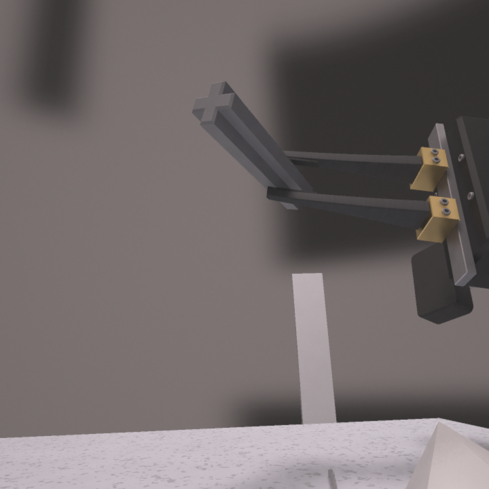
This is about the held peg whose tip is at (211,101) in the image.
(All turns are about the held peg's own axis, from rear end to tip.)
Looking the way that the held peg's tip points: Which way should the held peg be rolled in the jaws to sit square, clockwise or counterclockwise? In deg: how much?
15° clockwise
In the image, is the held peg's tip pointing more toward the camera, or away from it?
toward
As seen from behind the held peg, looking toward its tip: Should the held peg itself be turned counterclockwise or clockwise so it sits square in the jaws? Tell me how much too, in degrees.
15° clockwise
